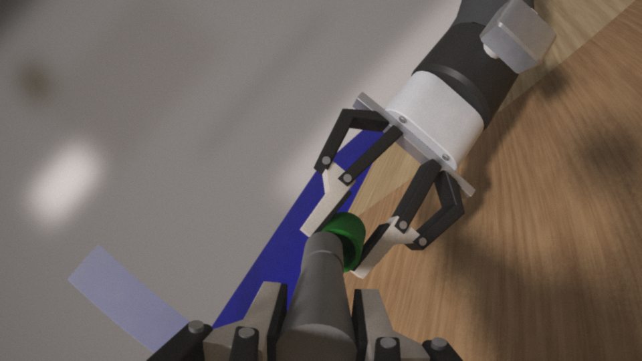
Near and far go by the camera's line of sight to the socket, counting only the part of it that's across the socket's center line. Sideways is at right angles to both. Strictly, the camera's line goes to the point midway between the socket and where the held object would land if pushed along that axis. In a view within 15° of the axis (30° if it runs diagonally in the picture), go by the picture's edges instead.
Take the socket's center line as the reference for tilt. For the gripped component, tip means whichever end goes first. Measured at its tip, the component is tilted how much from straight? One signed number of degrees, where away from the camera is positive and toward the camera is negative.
+4°

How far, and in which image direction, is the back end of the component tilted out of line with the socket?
9° to the right

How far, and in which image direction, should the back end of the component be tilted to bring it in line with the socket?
9° to the left

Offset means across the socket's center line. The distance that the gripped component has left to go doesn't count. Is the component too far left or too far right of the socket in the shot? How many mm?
Left, 7 mm
